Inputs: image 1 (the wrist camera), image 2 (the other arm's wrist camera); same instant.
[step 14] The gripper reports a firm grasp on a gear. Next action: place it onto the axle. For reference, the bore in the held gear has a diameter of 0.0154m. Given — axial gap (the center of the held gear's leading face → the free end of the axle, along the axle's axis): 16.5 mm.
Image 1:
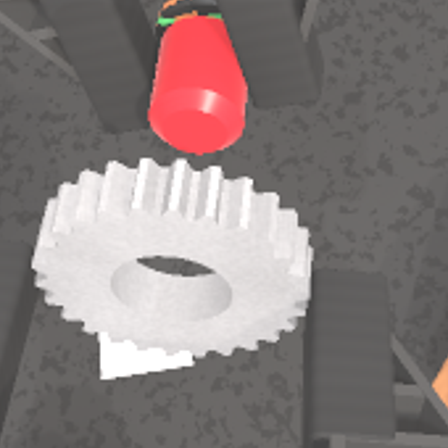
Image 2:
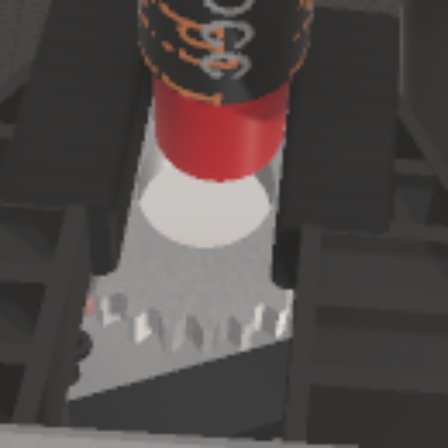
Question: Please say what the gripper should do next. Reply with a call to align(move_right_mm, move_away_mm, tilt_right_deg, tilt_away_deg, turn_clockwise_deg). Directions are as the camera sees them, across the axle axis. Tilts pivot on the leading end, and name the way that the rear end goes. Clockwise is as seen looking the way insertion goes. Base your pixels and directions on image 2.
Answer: align(1.1, -2.9, 1, 0, 0)
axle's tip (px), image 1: (194, 132)
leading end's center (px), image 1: (178, 243)
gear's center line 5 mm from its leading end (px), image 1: (173, 276)
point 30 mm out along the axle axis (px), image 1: (168, 320)
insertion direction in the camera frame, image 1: [0.04, -0.83, 0.56]
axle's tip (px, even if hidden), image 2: (219, 134)
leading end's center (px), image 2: (206, 185)
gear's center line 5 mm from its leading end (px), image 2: (205, 205)
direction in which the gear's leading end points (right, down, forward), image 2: [0.18, -0.58, -0.80]
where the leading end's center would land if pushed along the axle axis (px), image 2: (209, 109)
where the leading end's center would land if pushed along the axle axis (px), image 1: (192, 146)
